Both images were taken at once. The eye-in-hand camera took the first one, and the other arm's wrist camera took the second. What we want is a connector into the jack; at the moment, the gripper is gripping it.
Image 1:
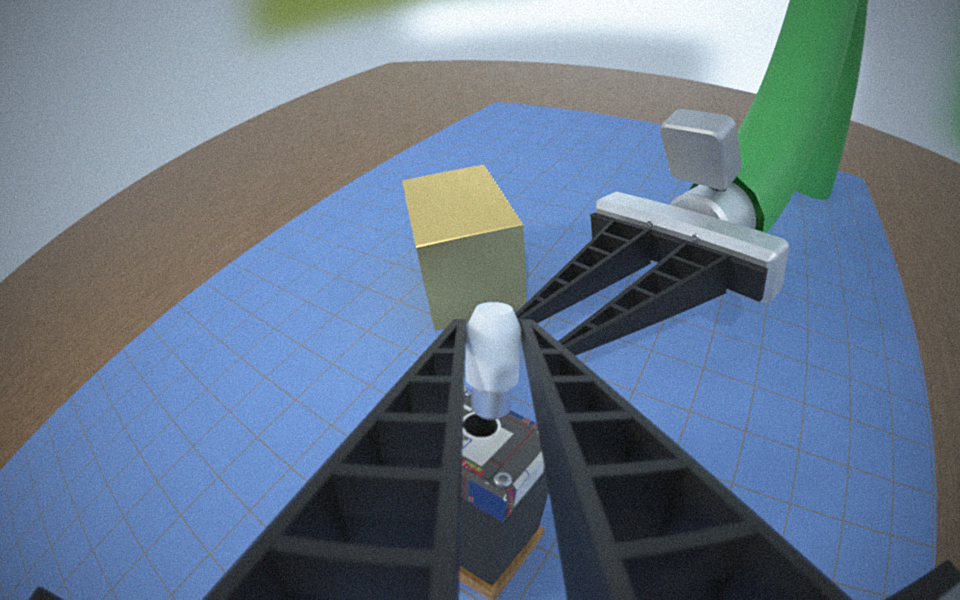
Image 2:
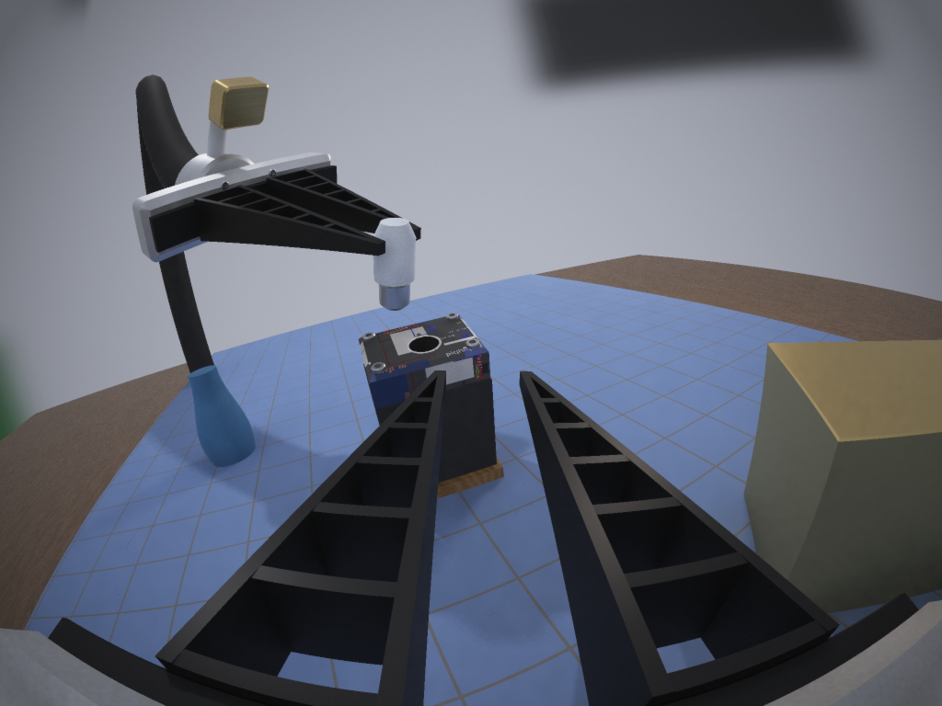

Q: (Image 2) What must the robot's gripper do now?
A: Tilt the connector's back end 8 deg to the left and 6 deg further from the camera, pivoting on its leading end. Shift the connector 10.3 mm to the right and 6.5 mm nearer to the camera. Then slide it straight in.
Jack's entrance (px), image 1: (480, 425)
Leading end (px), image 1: (491, 412)
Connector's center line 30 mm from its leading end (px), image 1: (493, 335)
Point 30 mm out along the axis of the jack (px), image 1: (484, 367)
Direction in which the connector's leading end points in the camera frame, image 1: [-0.01, 0.94, 0.33]
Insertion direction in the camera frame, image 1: [-0.05, 0.87, 0.48]
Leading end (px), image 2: (394, 305)
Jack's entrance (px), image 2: (424, 344)
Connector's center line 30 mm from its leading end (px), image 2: (394, 243)
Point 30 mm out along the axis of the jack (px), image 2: (414, 284)
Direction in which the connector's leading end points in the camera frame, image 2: [-0.08, 0.81, 0.58]
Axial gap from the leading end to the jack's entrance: 18.8 mm
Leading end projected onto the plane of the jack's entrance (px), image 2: (401, 341)
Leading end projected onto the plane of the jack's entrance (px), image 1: (487, 446)
